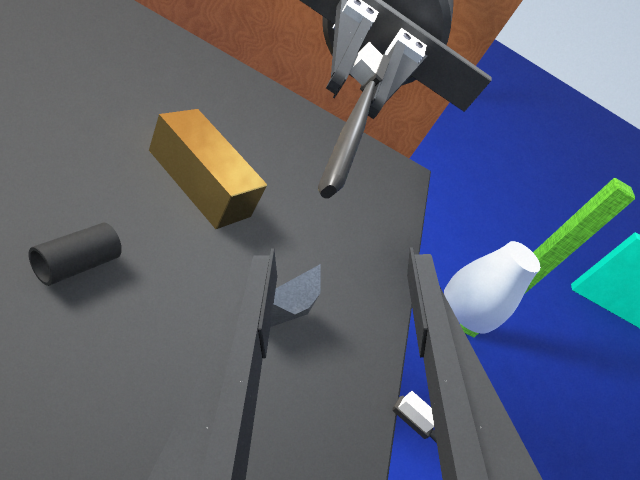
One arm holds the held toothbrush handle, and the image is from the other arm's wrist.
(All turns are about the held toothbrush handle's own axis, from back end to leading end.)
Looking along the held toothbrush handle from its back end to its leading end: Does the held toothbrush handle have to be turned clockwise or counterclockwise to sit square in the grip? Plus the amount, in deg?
12.4° clockwise
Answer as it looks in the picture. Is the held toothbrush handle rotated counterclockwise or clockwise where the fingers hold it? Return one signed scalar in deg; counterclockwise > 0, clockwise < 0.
-12.4
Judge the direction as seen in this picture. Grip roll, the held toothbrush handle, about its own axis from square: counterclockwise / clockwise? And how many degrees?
12.4° clockwise
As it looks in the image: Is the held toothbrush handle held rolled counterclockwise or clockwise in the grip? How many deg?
12.4° clockwise
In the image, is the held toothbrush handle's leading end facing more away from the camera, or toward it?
toward
